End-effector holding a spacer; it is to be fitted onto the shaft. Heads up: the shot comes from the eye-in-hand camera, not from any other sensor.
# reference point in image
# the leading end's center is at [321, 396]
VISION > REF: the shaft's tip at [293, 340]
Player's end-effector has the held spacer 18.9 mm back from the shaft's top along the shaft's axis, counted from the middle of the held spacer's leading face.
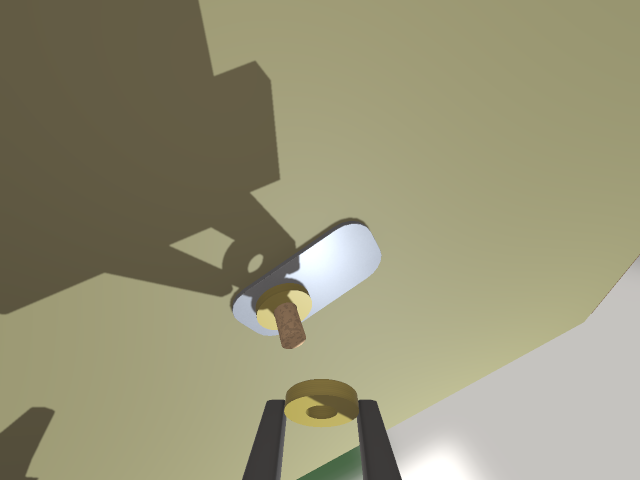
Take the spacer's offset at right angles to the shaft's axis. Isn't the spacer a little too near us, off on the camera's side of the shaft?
No
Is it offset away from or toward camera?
Away
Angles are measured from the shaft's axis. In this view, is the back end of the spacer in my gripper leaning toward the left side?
Yes
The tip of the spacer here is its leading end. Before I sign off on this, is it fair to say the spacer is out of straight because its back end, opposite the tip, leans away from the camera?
No
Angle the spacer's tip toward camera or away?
toward
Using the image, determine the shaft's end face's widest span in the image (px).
26
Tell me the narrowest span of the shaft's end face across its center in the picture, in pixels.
14
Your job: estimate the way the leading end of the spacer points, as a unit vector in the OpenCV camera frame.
[0.00, -0.55, 0.84]
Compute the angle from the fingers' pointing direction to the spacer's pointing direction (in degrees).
0
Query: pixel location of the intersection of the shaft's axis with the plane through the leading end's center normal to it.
[308, 393]
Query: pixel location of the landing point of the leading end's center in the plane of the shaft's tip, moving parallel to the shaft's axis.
[305, 345]
